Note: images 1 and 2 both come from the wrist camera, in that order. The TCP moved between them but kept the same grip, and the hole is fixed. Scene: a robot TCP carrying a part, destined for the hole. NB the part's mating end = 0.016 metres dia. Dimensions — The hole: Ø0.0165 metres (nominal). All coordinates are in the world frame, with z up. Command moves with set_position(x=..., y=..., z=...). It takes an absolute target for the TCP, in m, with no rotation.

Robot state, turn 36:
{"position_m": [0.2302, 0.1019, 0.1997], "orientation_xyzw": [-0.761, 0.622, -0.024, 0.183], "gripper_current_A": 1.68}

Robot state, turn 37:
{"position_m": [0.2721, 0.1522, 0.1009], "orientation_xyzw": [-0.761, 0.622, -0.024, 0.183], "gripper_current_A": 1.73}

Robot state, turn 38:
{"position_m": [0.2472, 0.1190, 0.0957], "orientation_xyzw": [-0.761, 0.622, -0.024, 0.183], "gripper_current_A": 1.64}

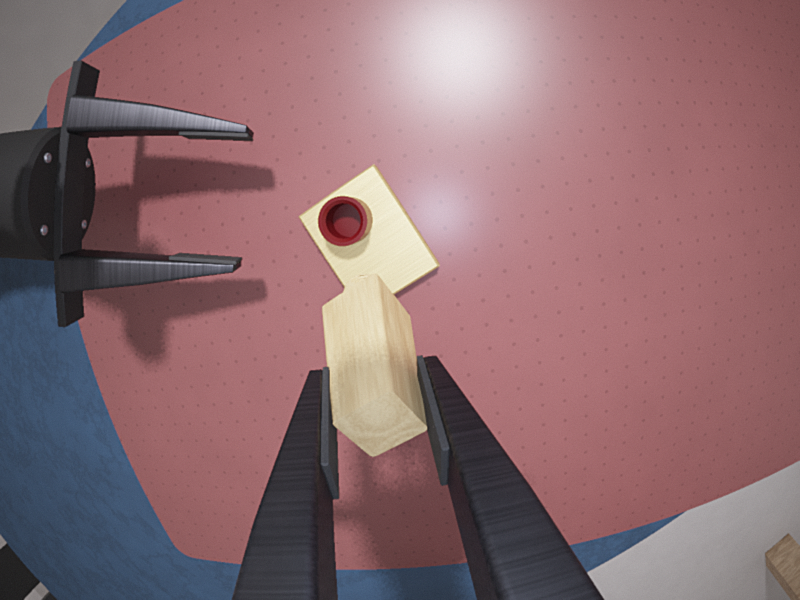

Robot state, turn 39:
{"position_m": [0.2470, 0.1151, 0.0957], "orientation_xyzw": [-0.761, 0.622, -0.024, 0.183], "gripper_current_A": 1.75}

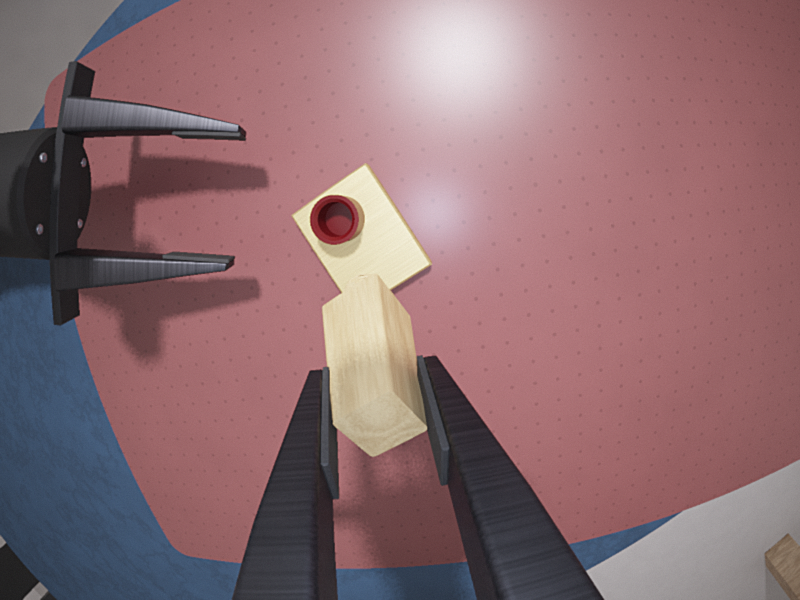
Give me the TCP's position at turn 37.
[0.2721, 0.1522, 0.1009]

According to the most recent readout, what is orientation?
[-0.761, 0.622, -0.024, 0.183]
